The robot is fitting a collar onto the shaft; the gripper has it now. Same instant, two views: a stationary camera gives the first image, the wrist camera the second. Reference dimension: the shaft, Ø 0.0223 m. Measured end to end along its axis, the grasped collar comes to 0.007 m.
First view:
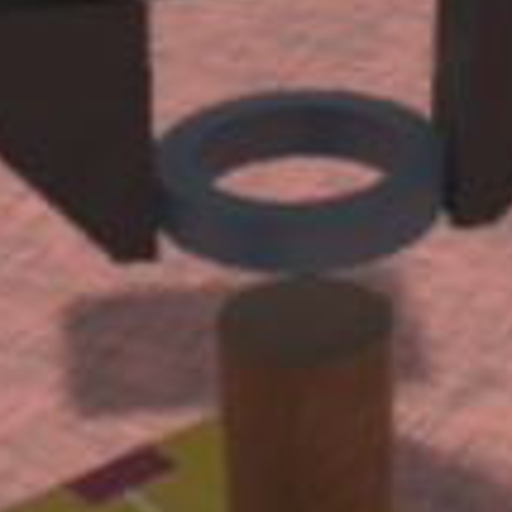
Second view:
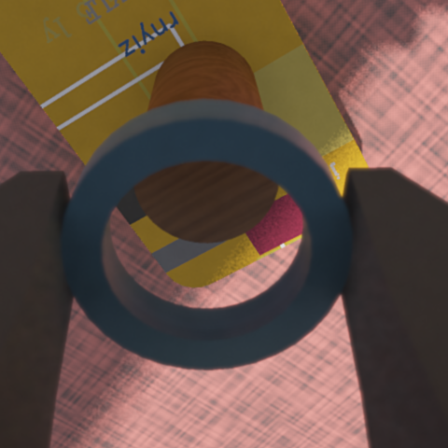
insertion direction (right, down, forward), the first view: [0.07, 0.81, 0.58]
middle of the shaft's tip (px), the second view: (206, 179)
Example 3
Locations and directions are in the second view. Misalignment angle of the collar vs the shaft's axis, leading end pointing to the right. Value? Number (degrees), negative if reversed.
0.0
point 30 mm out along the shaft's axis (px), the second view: (207, 290)
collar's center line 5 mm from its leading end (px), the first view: (298, 167)
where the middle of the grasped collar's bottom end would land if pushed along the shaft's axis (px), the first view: (303, 319)
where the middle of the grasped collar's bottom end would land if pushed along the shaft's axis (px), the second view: (205, 179)
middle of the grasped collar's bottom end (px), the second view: (206, 228)
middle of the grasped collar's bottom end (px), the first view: (299, 204)
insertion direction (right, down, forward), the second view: [0.00, -0.46, 0.89]
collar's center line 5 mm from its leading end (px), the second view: (206, 248)
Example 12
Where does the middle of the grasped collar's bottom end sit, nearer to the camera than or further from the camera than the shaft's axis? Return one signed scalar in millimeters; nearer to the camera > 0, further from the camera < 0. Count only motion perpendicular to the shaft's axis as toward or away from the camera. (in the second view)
0.1
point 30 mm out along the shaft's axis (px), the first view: (296, 97)
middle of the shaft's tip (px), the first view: (304, 319)
